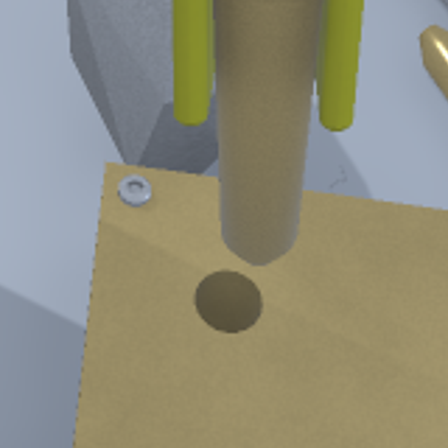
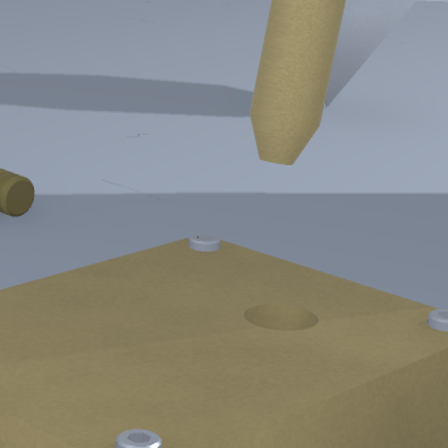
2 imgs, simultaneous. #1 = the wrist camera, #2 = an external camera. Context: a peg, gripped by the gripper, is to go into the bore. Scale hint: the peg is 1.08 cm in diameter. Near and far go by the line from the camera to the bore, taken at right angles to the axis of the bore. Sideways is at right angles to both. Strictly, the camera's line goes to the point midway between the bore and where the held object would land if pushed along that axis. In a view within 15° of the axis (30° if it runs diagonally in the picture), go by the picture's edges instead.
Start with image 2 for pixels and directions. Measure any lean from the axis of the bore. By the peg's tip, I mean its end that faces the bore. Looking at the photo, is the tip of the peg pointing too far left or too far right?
It's pointing too far left.
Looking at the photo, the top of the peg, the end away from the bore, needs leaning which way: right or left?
left
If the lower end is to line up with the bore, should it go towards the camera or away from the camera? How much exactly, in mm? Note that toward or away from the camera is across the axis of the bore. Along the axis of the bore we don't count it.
towards, 2 mm
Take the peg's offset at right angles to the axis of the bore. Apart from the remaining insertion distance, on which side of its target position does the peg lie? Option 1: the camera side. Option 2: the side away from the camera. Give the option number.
2
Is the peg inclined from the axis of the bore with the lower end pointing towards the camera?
yes
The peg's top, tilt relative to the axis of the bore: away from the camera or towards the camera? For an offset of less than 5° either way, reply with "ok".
away
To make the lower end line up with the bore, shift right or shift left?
right
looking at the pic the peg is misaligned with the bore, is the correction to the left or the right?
to the right
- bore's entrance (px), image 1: (228, 301)
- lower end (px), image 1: (258, 250)
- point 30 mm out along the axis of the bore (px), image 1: (267, 211)
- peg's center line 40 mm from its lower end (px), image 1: (265, 68)
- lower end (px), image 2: (276, 161)
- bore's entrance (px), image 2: (280, 317)
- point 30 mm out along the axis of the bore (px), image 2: (296, 128)
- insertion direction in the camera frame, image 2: [-0.02, 0.94, 0.35]
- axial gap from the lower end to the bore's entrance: 24 mm
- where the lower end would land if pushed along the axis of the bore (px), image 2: (264, 311)
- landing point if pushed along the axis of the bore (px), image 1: (228, 319)
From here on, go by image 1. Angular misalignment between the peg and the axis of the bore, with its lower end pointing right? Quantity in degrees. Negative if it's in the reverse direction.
+10
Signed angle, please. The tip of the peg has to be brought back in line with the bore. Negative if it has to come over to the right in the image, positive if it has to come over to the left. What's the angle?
10°
